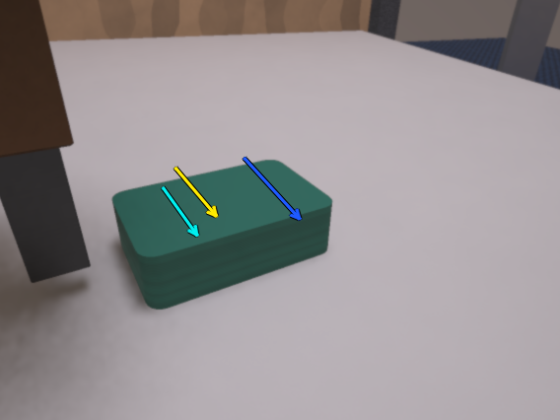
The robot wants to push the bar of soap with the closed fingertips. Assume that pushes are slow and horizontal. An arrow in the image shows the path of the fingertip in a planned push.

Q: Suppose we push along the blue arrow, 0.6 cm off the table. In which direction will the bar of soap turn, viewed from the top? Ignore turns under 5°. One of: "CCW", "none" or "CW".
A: CW
